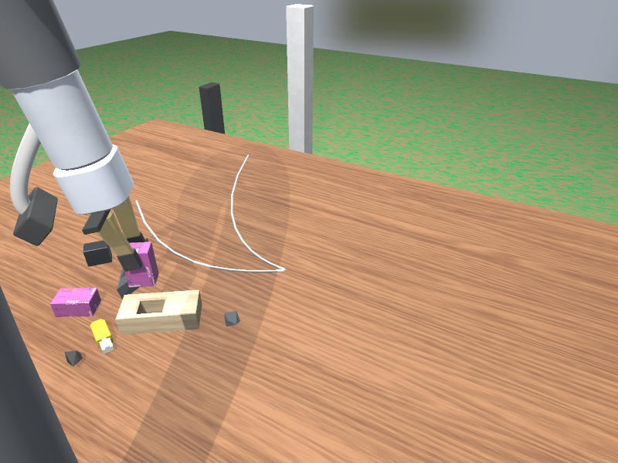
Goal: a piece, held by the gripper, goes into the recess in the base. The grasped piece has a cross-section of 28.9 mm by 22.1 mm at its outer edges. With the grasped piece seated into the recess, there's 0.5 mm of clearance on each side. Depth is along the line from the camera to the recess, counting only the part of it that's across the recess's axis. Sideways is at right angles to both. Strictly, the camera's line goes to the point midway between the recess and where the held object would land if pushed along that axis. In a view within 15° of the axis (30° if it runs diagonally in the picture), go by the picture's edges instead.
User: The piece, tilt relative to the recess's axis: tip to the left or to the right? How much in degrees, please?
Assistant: Left, 0.1 degrees
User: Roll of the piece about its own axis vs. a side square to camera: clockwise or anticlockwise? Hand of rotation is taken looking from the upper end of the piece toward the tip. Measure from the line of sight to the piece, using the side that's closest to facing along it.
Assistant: Clockwise
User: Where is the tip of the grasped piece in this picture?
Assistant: (144, 280)
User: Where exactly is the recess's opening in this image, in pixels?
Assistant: (150, 305)
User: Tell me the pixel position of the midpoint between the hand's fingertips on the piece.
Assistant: (137, 258)
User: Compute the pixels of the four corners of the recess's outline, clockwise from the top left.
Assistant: (139, 299), (164, 298), (161, 311), (135, 313)
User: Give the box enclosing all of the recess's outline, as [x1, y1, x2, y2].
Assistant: [135, 298, 164, 313]
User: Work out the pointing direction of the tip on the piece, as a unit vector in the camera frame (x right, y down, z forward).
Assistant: [0.00, 0.84, 0.55]
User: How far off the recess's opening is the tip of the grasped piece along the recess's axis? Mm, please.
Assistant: 38.2 mm
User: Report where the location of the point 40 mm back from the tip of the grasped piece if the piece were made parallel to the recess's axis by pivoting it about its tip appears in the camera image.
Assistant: (137, 252)
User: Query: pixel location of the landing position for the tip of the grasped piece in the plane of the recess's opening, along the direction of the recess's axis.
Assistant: (150, 305)
